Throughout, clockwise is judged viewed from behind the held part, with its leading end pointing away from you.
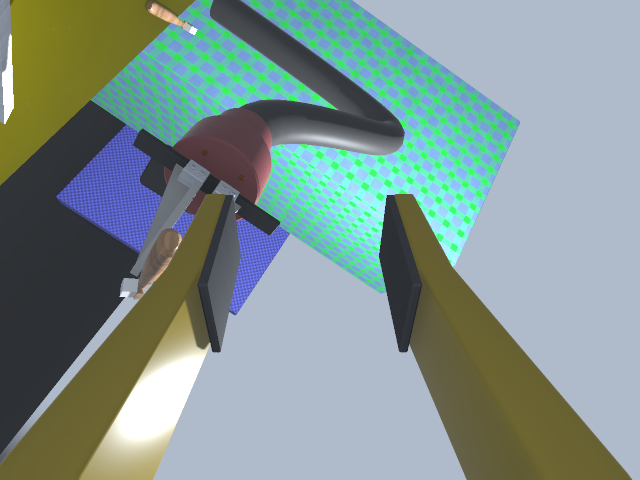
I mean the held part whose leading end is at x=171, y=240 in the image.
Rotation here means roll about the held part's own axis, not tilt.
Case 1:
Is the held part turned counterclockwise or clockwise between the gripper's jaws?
clockwise
